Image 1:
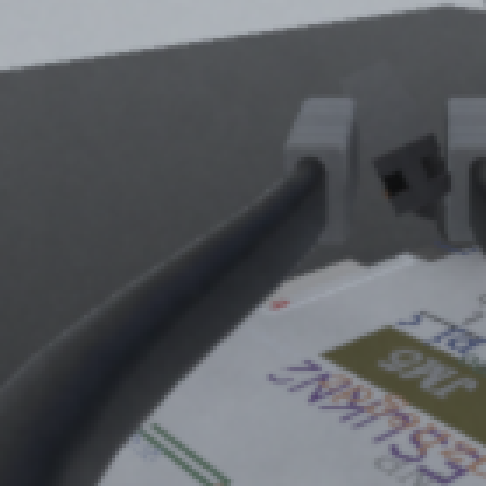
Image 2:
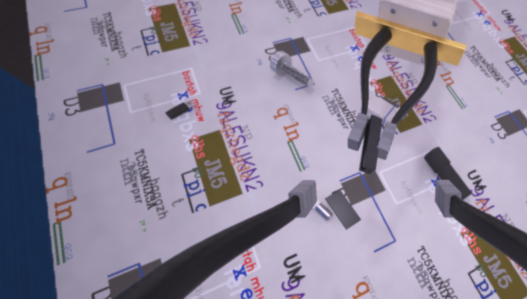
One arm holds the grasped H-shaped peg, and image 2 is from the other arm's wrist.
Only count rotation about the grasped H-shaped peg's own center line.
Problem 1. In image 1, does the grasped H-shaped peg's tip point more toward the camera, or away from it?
Away
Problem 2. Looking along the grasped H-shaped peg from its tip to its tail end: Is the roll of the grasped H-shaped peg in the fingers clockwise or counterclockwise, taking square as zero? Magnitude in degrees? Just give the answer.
22° clockwise
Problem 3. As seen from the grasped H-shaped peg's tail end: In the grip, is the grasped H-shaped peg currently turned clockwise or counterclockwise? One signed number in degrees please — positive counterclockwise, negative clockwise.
22
